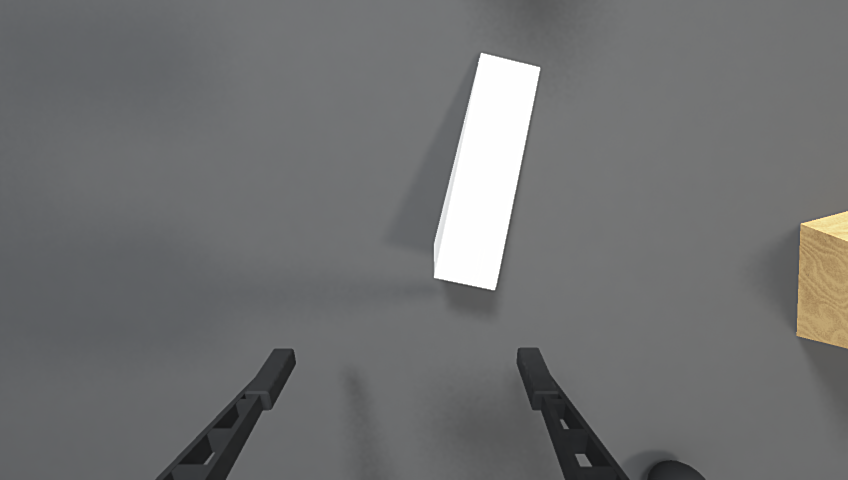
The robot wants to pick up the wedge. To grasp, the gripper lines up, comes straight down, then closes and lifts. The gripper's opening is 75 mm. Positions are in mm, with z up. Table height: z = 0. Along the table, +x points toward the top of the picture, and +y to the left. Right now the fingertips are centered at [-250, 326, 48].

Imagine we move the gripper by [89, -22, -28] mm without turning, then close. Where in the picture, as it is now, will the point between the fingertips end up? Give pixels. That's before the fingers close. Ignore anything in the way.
[474, 73]

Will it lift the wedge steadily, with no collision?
No

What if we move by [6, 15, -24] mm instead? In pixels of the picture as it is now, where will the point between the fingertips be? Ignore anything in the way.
[371, 304]

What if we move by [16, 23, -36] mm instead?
[356, 267]

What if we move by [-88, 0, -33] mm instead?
[412, 457]

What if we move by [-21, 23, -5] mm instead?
[346, 393]
